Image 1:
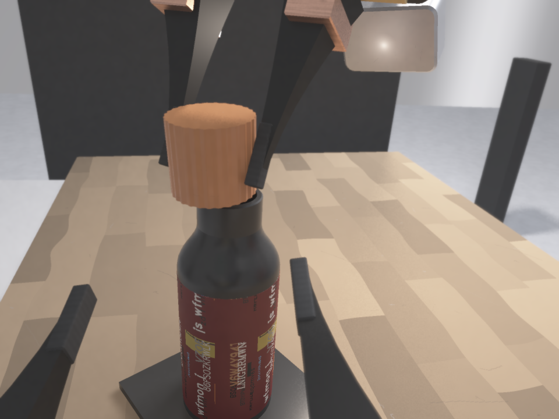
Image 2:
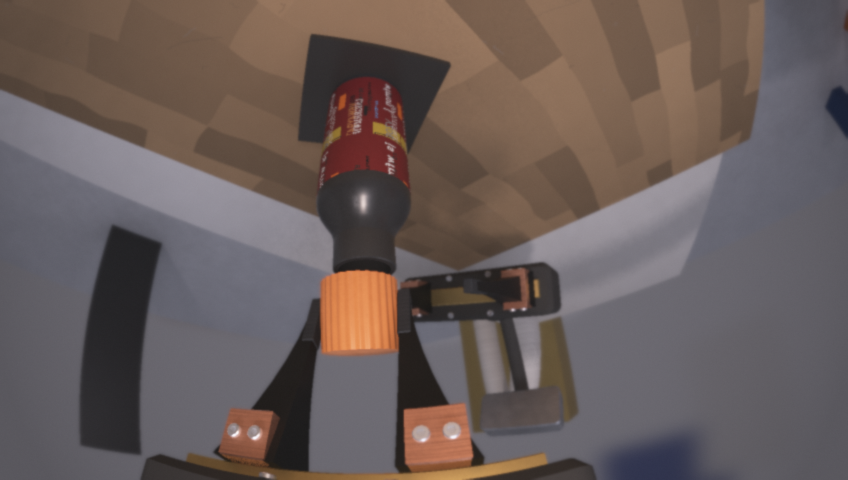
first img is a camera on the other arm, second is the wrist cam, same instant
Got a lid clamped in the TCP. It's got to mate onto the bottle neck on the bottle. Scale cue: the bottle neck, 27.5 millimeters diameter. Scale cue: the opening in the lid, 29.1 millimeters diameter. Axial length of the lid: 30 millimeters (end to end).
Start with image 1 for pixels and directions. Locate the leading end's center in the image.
(214, 188)

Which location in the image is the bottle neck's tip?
(229, 193)

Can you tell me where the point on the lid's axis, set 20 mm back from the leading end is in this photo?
(211, 141)

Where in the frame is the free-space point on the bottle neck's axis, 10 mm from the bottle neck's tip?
(230, 171)

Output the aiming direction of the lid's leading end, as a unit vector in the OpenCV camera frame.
[-0.02, 0.88, 0.48]

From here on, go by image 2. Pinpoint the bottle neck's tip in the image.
(364, 270)

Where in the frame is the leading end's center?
(358, 283)

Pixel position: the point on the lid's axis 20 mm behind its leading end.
(360, 328)

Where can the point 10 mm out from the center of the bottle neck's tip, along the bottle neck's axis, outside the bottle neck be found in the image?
(365, 293)

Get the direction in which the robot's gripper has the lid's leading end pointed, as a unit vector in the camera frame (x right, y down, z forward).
[-0.09, -0.92, 0.38]

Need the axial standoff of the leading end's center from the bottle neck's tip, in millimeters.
3.2

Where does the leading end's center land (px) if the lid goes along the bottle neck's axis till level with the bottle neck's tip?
(358, 276)

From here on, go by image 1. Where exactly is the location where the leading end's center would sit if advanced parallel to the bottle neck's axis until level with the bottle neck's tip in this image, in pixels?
(214, 196)

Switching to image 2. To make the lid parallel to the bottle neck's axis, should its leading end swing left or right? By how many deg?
0 deg

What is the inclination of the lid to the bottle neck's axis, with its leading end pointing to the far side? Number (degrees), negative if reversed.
-4

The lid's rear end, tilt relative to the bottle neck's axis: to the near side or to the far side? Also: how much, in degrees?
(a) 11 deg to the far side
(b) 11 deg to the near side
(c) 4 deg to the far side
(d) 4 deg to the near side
c

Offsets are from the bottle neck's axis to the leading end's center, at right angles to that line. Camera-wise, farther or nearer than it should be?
Farther
